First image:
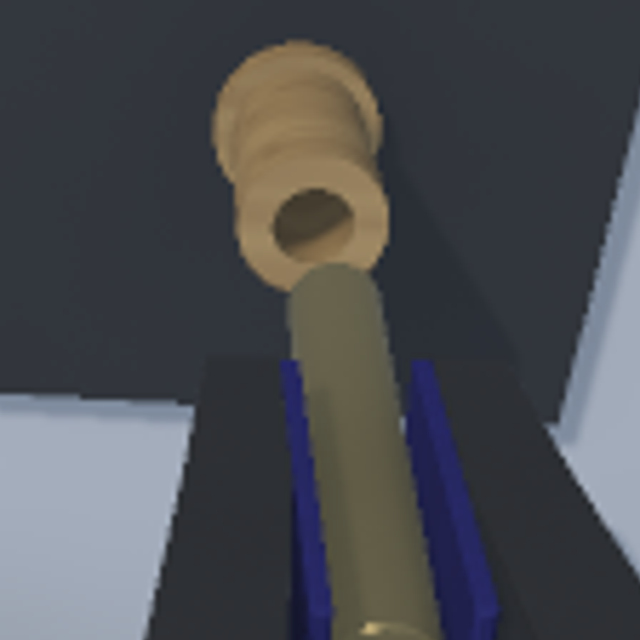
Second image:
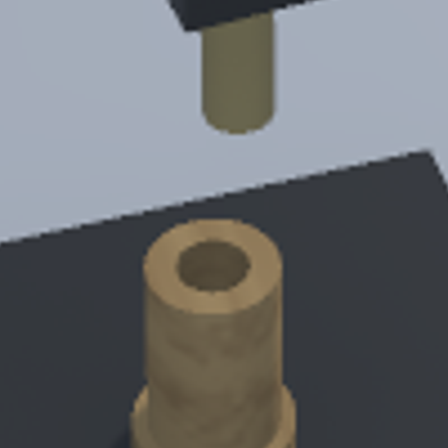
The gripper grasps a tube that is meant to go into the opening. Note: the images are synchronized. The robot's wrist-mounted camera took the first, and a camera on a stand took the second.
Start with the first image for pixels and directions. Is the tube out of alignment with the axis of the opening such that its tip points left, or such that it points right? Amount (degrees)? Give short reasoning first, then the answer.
Tip at (333, 303)
50 mm back along its center line: (376, 626)
If it were straight, that would be at (392, 626)
The difference has a component of 16.1 px left
At about 13.57 px/mm, that's 16.1 / 13.57 = 1.2 mm
Its rear end leans asin(1.2 / 50) = 1° that way, so its tip points right
=> Right, 1°
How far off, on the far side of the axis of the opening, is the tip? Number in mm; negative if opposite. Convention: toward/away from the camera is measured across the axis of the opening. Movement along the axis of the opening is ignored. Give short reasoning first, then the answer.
The first image: tip at (333, 303), opening at (313, 226)
The second image: tip at (238, 109), opening at (212, 266)
Let g be the gap along the axis, d the offset away from the first image's camera, and s the offset to the right in the first image
s ≈ 0.7 mm
In the first image it looks 7.9 mm out along the axis: 0.44 g + 0.9 d = 7.9
In the second image it looks 19.4 mm out along the axis: 0.72 g - 0.37 d - 0.58 s = 19.4
Solving: g = 25.6 mm, d = -3.7 mm
=> -3.7
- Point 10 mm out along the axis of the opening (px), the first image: (320, 266)
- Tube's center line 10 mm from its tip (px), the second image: (237, 48)
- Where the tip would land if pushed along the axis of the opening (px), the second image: (239, 258)
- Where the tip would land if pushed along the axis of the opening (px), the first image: (314, 197)
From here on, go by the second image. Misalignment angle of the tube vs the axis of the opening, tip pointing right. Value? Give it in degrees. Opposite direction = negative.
+1
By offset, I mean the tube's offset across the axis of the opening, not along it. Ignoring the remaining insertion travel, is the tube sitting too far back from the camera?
Yes.
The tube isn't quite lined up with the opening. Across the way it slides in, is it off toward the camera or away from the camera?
away
